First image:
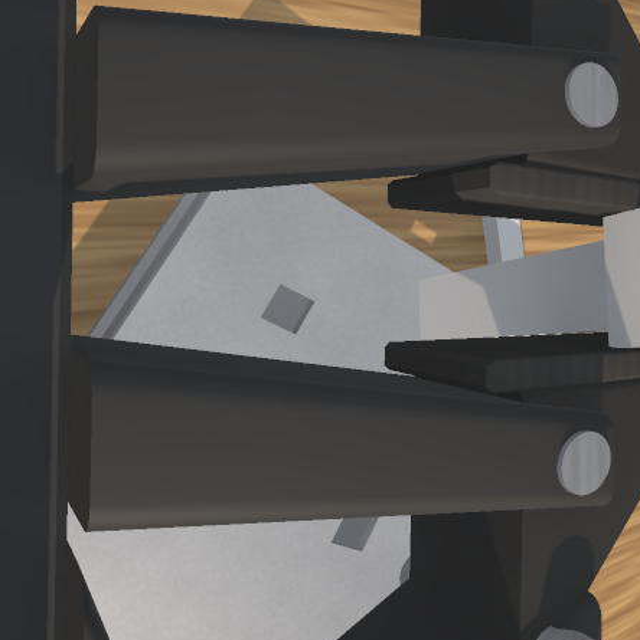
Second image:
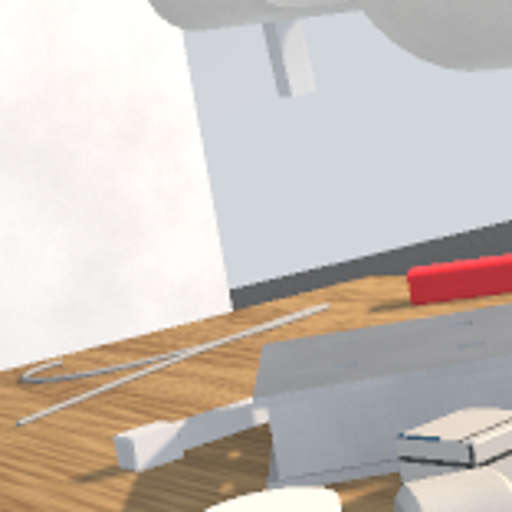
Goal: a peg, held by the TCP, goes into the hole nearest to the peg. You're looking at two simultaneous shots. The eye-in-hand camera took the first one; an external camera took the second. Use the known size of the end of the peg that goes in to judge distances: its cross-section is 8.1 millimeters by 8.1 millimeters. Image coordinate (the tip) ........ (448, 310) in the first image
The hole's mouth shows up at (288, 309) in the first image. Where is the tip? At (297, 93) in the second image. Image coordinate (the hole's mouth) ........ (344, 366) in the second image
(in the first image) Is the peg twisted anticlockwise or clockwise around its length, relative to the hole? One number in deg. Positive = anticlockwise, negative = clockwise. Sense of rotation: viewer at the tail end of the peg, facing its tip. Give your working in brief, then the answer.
Across its tip, its midline runs from (447, 280) to (449, 340)
Matched to the hole, that would run from (460, 284) to (435, 337)
So it's rolled about 28° anticlockwise
So: 28
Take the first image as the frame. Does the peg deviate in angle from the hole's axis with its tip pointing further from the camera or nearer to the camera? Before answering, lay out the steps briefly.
If it were straight, the peg would be seen about 29° from end-on
It's seen about 25° from end-on
Its tail end leans 29 - 25 = 4° nearer to the camera, so its tip points further from the camera
So: Further
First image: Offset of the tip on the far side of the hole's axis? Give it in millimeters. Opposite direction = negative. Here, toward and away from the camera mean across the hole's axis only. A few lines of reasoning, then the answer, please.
The first image: tip at (448, 310), hole at (288, 309)
The second image: tip at (297, 93), hole at (344, 366)
Let g be the gap along the axis, d the offset away from the first image's camera, and s the offset downward in the first image
s ≈ -2.7 mm
In the first image it looks 19.1 mm out along the axis: 0.31 g + 0.95 d + 0.02 s = 19.1
In the second image it looks 79.3 mm out along the axis: 0.98 g + 0.18 d + 0.07 s = 79.3
Solving: g = 82.3 mm, d = -6.7 mm
So: -6.7
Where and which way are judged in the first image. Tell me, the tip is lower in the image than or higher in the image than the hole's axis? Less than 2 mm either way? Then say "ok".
Higher
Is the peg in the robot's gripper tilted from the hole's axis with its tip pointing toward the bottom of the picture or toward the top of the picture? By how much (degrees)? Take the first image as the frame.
Down, 5°
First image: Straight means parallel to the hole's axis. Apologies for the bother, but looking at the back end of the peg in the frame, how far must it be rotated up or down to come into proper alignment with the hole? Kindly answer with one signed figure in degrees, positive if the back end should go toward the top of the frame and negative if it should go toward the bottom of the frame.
-5°
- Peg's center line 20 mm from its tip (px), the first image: (526, 300)
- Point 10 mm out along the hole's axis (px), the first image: (304, 311)
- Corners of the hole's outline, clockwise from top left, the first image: (280, 283), (314, 301), (295, 334), (260, 317)
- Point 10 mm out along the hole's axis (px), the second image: (339, 333)
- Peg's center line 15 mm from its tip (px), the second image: (285, 42)
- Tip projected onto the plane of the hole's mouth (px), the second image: (344, 370)
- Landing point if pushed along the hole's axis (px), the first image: (257, 293)
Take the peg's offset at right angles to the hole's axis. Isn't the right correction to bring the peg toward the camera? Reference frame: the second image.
No
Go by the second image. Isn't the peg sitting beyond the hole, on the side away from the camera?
No
